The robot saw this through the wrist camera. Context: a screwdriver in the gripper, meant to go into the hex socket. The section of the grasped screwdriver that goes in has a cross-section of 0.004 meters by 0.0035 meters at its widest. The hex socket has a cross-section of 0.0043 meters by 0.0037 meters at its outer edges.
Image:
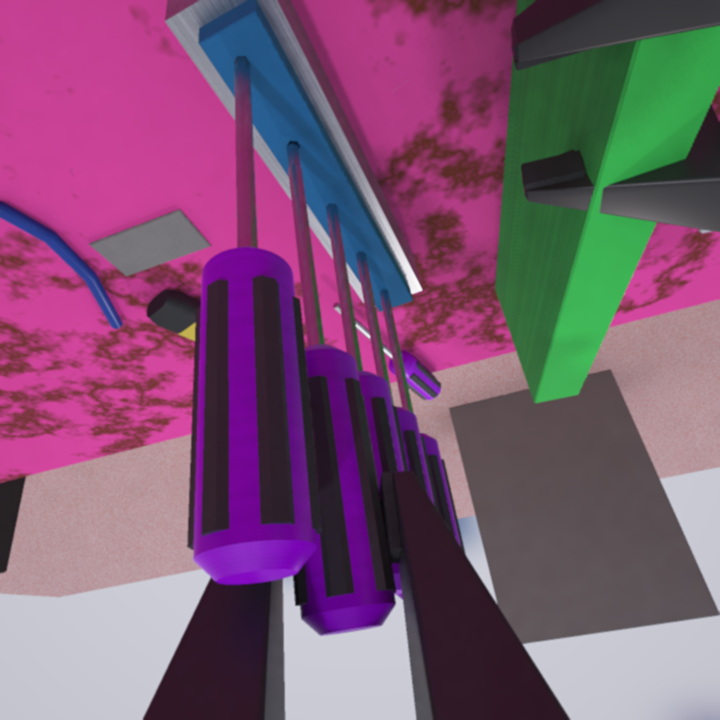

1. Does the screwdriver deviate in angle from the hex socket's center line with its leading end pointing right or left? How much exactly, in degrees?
Left, 1°
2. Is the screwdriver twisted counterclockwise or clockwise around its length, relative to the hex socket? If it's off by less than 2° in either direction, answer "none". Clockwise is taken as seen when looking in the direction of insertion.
Clockwise
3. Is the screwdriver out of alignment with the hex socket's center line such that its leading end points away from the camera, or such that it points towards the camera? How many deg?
0°
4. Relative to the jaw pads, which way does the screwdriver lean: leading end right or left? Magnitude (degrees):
Left, 3°
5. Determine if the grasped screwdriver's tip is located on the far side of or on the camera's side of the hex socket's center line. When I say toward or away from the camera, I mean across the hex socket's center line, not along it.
Camera's side
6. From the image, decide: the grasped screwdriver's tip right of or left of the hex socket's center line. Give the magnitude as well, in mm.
Left, 0.4 mm
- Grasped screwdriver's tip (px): (292, 148)
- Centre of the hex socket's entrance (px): (293, 146)
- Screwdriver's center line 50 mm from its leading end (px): (307, 273)
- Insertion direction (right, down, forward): [-0.13, -0.86, 0.50]
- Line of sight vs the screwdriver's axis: 36°
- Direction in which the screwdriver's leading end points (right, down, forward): [-0.14, -0.85, 0.50]
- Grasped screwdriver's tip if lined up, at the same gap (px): (294, 151)
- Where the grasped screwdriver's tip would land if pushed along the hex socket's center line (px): (291, 143)
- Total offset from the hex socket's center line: 1.1 mm
